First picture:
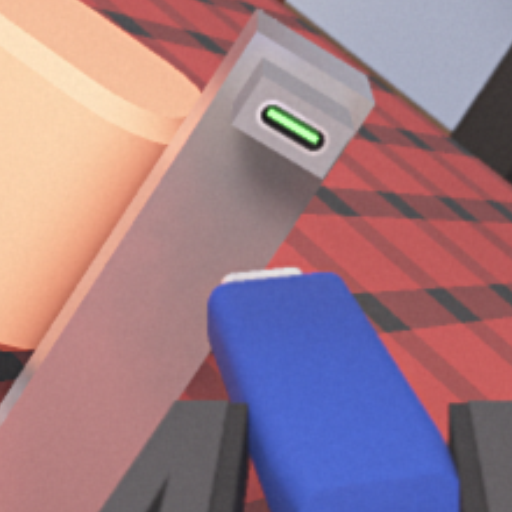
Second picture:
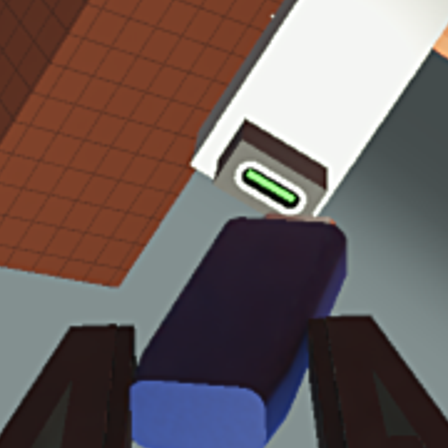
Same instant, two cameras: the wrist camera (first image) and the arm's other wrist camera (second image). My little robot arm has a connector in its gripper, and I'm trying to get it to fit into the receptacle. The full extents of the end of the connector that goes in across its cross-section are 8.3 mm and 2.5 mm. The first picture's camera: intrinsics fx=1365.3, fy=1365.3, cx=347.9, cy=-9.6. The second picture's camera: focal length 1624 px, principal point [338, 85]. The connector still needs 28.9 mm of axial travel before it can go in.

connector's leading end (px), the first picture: [262, 281]
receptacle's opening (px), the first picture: [293, 127]
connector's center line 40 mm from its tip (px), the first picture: [371, 503]
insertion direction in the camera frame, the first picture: [-0.07, -0.19, 0.98]
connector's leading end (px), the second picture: [298, 224]
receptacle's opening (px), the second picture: [270, 188]
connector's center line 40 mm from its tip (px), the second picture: [204, 404]
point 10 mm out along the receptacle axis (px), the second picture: [268, 218]
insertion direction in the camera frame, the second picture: [-0.01, -0.30, 0.95]
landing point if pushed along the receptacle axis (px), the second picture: [300, 136]
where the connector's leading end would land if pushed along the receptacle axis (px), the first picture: [261, 183]
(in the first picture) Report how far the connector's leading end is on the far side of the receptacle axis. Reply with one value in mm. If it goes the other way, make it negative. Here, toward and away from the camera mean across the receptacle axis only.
6.7
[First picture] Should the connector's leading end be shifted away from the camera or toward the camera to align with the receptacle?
toward
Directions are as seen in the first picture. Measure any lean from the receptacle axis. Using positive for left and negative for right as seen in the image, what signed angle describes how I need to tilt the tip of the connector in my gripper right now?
-10.8°
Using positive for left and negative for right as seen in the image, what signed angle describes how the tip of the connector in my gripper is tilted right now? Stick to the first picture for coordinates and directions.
10.8°
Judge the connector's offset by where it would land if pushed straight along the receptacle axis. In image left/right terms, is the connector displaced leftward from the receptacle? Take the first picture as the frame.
Yes
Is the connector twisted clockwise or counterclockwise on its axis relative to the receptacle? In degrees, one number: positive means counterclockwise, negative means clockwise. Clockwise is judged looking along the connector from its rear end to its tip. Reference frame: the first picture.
33.0
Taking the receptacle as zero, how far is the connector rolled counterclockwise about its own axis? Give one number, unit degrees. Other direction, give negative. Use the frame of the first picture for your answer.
33.0
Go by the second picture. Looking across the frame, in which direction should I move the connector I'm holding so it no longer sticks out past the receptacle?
To the left.
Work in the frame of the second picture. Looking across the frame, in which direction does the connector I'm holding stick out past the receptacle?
To the right.
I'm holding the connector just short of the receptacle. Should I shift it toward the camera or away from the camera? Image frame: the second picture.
I should shift it away from the camera.
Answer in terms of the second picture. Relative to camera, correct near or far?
Far
